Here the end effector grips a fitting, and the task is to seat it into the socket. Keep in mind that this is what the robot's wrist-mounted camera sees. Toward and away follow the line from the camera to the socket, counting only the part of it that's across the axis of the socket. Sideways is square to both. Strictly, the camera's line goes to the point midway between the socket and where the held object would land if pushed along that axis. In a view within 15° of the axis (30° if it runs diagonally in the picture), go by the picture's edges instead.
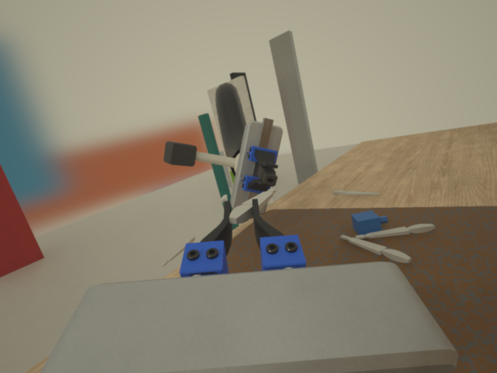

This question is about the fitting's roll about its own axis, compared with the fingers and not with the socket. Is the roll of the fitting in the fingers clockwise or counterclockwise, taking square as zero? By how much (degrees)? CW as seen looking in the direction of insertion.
Can't tell exactly from this view: somewhere between 18.0° clockwise and 27.0° counterclockwise. A closer look or another angle would help.
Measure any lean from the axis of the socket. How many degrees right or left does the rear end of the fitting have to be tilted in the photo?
18.6° right.
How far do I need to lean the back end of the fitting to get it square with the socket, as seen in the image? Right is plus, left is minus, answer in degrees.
18.6°
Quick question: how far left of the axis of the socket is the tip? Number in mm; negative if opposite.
2.7
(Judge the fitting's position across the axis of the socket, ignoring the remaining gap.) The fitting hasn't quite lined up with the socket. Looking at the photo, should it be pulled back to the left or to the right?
It should be pulled back to the right.
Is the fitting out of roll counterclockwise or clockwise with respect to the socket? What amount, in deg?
Unclear from this view: somewhere between 18.0° clockwise and 27.0° counterclockwise. I'd look again from closer, or from another side.
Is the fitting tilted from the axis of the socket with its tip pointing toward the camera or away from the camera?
Away
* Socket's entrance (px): (270, 180)
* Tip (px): (273, 190)
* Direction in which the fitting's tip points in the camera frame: [0.35, -0.18, 0.92]
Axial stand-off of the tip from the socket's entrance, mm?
Can't tell exactly at this size: about 9 to 35 mm. A closer look would settle it.
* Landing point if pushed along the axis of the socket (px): (267, 180)
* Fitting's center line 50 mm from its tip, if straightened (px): (287, 215)
